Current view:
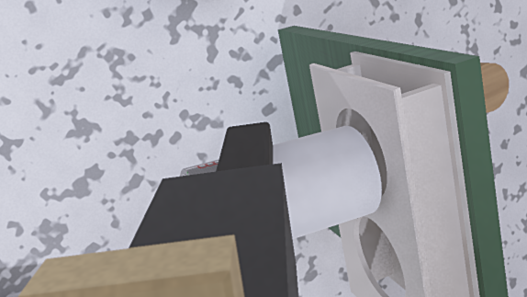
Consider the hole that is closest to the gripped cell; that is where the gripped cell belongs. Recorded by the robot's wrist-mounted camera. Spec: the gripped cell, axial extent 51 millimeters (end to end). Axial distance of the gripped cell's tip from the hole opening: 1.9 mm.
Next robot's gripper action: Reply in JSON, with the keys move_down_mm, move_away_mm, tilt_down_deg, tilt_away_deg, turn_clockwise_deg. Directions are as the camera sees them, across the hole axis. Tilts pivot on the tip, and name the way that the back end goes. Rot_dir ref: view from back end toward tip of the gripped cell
{"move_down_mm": -4.0, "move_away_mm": -1.4, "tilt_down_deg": 3, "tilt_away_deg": 1, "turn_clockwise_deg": 0}
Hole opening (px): [359, 153]
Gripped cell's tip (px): [357, 169]
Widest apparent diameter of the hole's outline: 95 px
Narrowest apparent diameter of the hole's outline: 41 px
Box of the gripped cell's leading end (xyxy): [335, 125, 382, 213]
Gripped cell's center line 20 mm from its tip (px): [295, 187]
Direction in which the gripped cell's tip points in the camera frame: [0.92, -0.19, 0.34]
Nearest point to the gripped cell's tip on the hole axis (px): [354, 155]
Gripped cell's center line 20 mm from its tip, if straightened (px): [296, 191]
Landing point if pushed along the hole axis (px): [363, 167]
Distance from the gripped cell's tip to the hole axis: 4.2 mm
